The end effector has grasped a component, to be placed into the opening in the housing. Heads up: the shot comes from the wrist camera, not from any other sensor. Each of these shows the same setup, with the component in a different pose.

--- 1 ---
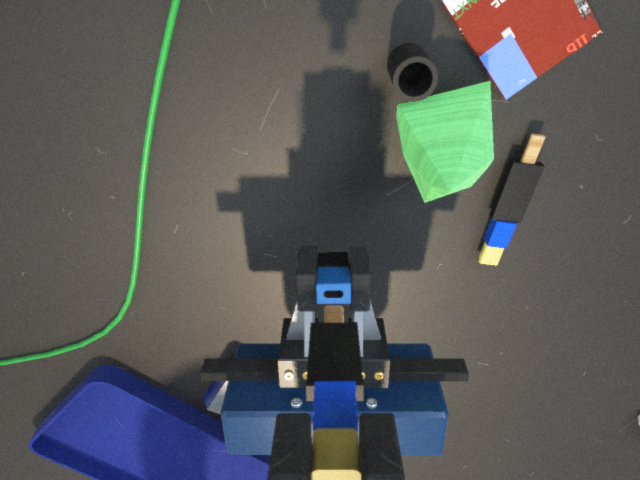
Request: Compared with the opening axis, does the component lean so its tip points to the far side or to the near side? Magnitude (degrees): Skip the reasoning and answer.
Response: 0°

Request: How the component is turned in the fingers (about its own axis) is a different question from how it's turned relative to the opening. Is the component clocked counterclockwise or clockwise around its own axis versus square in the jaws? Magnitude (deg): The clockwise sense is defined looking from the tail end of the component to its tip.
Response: 0°

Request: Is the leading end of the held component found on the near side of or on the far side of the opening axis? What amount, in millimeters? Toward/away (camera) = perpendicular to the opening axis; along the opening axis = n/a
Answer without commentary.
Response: 0.0 mm
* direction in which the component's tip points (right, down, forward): [0.02, -0.36, 0.93]

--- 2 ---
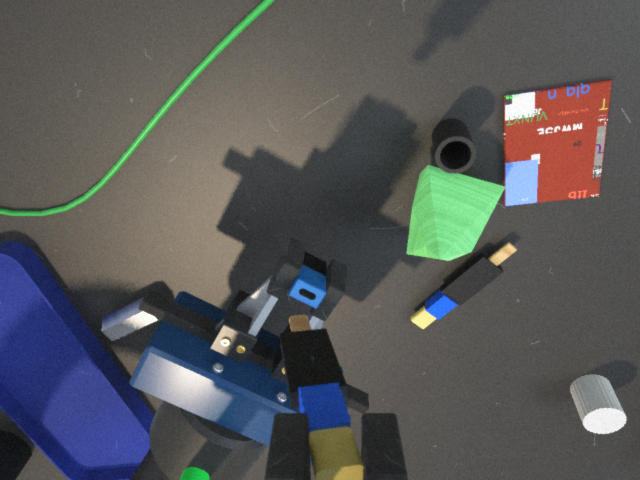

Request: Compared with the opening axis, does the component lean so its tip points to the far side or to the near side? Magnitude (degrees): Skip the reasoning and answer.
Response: far side, 4°

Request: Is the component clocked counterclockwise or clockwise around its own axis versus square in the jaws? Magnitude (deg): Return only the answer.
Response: 0°

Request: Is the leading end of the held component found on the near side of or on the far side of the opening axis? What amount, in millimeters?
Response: near side, 3.3 mm
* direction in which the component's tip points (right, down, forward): [-0.16, -0.31, 0.94]
